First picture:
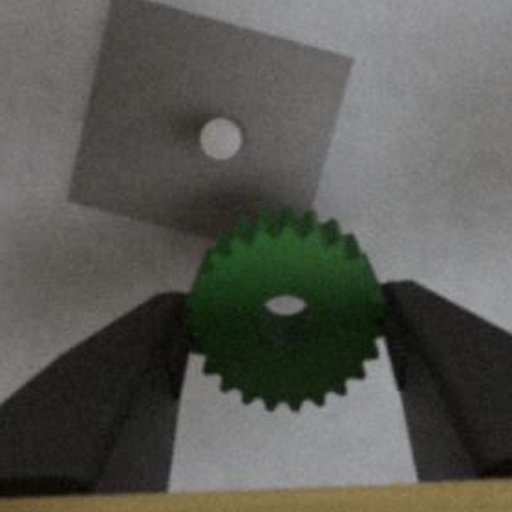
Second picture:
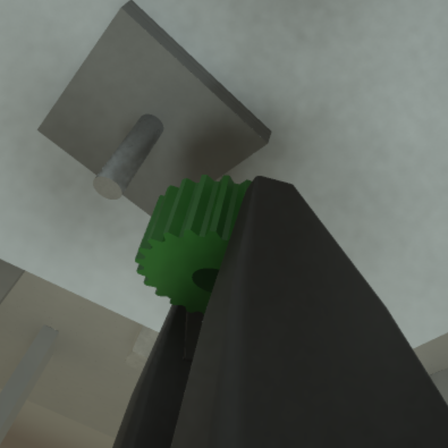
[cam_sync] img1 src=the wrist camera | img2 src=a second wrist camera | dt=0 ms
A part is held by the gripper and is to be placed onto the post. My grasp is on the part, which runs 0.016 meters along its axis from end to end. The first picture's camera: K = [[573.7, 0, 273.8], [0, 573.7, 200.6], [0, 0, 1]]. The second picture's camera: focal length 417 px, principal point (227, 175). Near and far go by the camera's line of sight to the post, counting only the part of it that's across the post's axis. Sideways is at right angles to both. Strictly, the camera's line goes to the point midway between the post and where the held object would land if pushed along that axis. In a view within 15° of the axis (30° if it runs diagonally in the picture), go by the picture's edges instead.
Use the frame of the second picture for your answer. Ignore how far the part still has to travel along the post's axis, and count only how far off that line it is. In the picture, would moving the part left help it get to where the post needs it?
Yes
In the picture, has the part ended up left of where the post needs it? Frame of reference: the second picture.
No
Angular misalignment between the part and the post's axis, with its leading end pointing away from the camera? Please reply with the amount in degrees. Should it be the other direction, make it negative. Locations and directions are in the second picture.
-1
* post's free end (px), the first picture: (220, 139)
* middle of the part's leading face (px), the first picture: (285, 290)
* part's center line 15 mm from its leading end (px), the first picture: (285, 321)
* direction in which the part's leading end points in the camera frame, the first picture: [0.02, -0.24, 0.97]
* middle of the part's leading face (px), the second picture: (227, 227)
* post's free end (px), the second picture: (107, 188)
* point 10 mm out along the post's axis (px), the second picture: (89, 214)
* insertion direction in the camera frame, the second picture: [0.26, -0.65, 0.71]
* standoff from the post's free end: 3.5 mm
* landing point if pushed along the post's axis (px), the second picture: (231, 217)
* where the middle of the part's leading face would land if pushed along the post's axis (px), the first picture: (285, 286)
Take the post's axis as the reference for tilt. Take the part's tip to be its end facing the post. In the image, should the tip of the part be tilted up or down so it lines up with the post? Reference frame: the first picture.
down
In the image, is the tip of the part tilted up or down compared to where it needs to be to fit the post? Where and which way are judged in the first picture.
up
